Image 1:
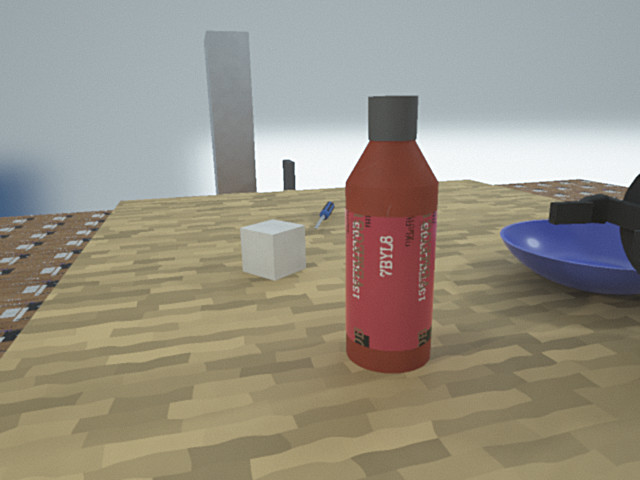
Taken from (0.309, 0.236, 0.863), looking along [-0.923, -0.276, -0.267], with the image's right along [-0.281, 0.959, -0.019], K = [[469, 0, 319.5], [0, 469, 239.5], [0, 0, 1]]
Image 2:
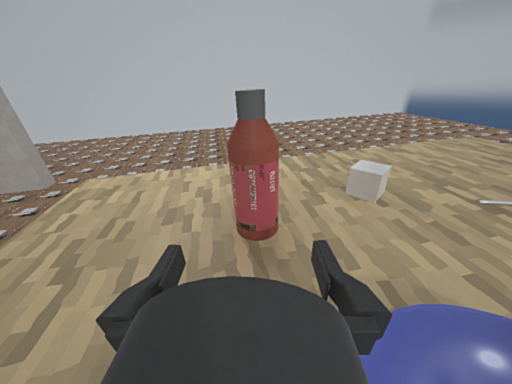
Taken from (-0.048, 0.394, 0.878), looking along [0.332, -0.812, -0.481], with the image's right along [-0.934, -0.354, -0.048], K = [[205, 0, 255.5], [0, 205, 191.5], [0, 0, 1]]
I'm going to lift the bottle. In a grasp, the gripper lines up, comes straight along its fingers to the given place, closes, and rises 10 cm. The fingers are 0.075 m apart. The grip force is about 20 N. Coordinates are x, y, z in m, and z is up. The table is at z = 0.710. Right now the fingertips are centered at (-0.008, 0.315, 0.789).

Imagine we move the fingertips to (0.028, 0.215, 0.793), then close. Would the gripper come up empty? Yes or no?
Yes

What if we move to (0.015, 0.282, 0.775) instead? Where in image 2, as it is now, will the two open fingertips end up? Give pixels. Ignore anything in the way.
(191, 230) and (285, 227)

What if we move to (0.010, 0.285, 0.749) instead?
(199, 258) and (289, 255)
